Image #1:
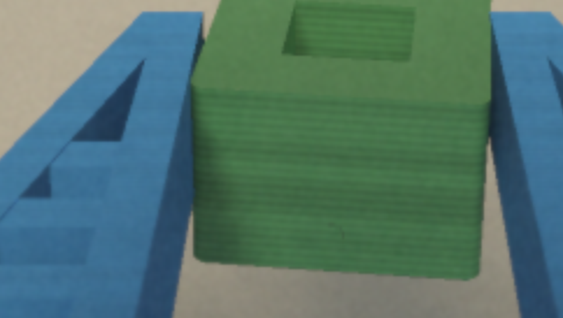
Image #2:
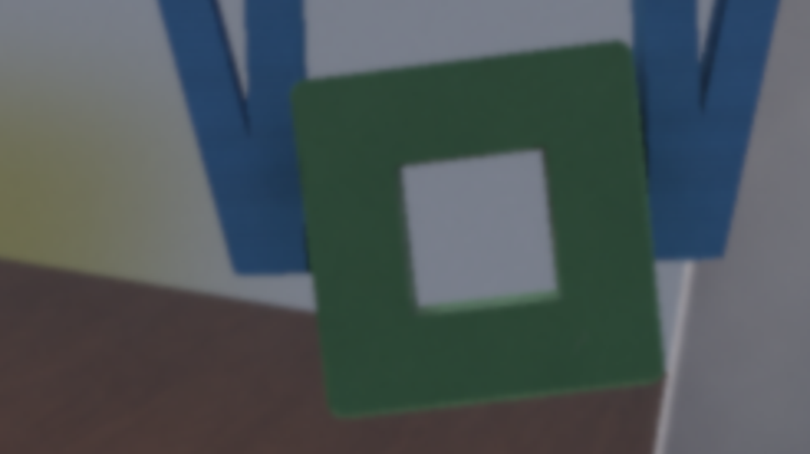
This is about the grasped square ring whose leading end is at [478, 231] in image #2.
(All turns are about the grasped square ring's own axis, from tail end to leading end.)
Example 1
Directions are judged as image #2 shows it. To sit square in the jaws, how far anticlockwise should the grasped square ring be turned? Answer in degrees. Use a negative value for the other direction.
-5
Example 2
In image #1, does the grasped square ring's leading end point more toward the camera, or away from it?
away
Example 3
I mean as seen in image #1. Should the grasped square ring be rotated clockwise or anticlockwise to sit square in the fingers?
anticlockwise
